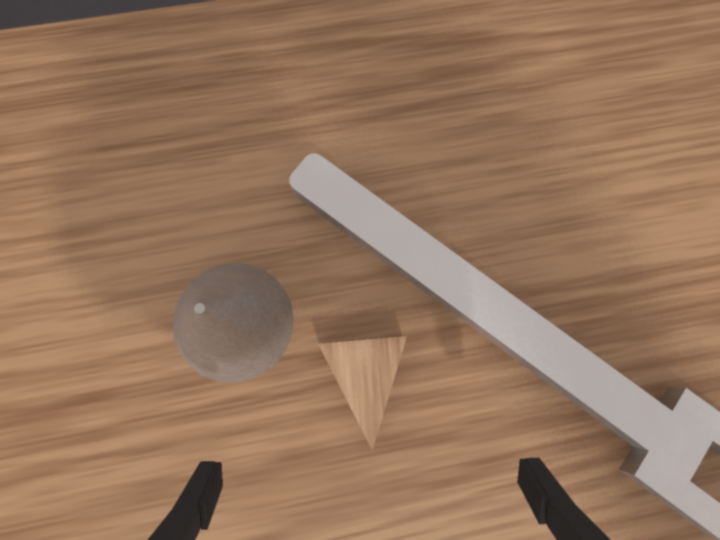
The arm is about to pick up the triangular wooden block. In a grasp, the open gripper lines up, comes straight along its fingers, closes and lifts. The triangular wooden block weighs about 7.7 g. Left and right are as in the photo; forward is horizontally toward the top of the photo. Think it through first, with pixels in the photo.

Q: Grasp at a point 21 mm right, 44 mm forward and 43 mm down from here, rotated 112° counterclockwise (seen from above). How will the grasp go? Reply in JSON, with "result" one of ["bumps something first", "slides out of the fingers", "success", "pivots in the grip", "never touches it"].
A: Open fingertips: (369, 243) and (460, 454)
Their height above the table: 10 mm
Way in: a finger hits the wrench at (378, 233).
Answer: {"result": "bumps something first"}
